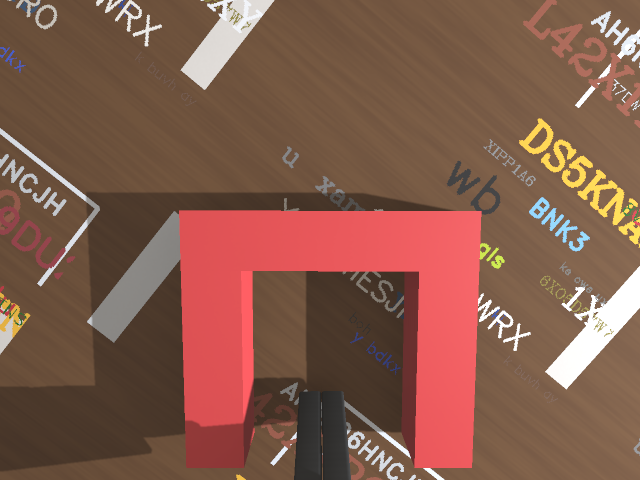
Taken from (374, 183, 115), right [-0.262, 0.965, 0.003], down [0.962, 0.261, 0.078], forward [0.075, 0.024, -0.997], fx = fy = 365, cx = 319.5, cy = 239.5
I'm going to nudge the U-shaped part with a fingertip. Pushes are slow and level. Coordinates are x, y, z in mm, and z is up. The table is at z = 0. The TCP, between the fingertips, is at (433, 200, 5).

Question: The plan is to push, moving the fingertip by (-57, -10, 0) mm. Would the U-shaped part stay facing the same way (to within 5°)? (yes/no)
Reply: yes

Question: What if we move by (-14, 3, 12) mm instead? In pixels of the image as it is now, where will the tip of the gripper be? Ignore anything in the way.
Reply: (347, 387)

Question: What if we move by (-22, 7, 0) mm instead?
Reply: (362, 348)
